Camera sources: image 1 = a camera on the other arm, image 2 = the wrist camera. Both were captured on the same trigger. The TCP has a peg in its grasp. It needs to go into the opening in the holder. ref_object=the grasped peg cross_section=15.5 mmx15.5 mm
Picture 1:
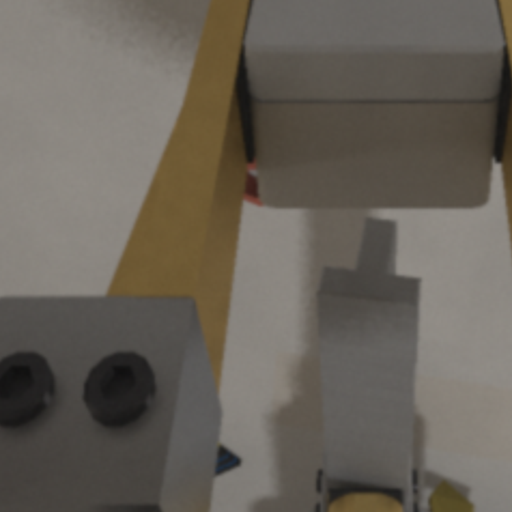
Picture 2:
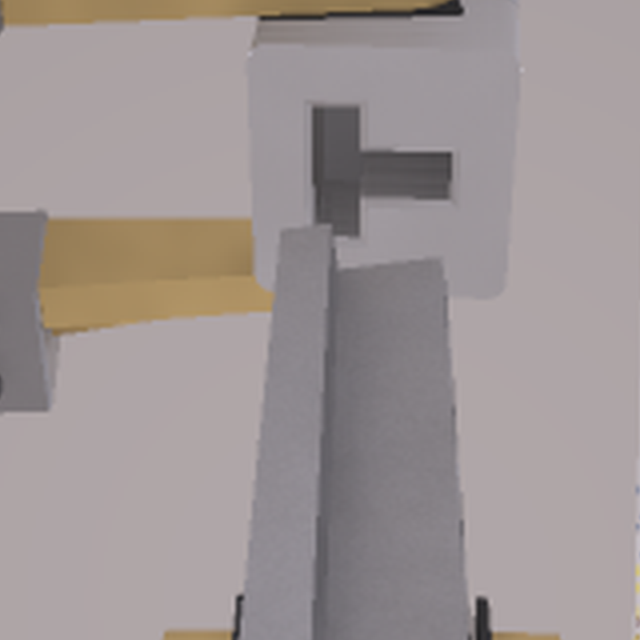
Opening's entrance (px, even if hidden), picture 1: x=374, y=129
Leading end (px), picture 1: x=374, y=255
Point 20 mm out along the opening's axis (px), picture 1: x=374, y=227
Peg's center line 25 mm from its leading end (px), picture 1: x=373, y=347
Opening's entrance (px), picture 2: x=381, y=177
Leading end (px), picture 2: x=368, y=287
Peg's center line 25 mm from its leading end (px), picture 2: x=367, y=422
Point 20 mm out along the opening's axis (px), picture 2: x=371, y=259
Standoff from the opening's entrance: 26 mm
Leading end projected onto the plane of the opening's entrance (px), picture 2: x=382, y=177
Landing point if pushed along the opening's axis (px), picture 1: x=374, y=128
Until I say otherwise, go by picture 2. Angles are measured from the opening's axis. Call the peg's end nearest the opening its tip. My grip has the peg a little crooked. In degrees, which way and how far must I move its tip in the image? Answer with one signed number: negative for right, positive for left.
-3°
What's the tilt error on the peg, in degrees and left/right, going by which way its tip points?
3° left
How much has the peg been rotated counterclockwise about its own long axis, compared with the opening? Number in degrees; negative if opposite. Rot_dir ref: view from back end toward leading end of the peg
+8
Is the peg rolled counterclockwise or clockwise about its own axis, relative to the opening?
Counterclockwise
